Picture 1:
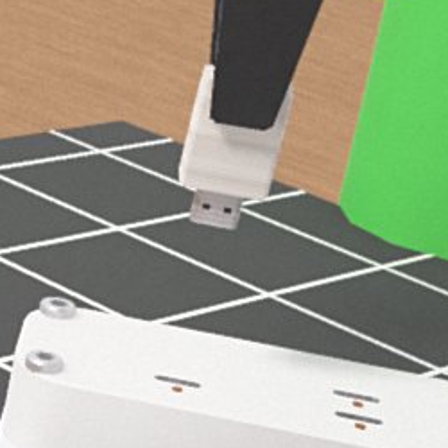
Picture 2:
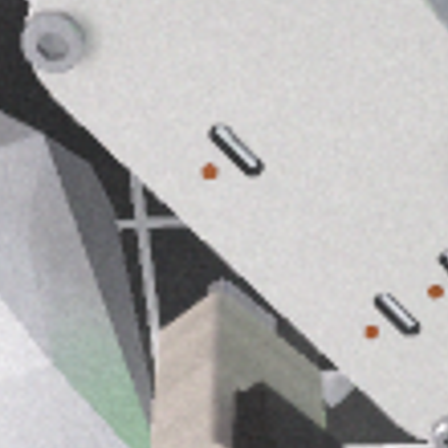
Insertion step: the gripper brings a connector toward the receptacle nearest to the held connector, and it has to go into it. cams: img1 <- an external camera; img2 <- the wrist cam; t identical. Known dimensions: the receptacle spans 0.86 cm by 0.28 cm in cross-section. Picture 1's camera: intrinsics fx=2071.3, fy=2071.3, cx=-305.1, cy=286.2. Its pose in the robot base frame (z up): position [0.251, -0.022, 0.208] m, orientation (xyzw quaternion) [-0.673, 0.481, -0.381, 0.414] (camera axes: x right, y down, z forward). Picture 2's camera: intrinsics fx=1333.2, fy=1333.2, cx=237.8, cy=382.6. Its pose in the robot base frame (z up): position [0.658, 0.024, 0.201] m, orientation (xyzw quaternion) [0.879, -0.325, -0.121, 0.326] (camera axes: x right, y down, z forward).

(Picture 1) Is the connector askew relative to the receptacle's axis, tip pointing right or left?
Left

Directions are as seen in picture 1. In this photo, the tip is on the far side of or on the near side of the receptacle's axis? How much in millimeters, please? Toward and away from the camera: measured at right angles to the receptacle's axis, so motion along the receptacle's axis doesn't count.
Far side, 0.8 mm

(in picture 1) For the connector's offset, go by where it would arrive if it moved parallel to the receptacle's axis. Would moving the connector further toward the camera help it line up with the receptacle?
Yes

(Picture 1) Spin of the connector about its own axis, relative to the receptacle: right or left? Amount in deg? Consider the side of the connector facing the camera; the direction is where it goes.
Right, 3°
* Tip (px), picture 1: x=212, y=223
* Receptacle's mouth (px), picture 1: x=177, y=381
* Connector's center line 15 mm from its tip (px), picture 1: x=232, y=143
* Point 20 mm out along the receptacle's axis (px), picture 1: x=200, y=278
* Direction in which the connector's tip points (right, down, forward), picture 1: [-0.13, 0.91, 0.40]
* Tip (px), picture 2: x=242, y=304
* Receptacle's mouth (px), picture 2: x=236, y=151
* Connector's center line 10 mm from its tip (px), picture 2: x=241, y=373
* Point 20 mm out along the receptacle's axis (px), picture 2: x=236, y=249
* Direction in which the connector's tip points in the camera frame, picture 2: [0.01, -0.68, 0.73]
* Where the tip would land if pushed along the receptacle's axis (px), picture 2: x=241, y=147
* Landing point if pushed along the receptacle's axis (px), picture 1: x=178, y=379
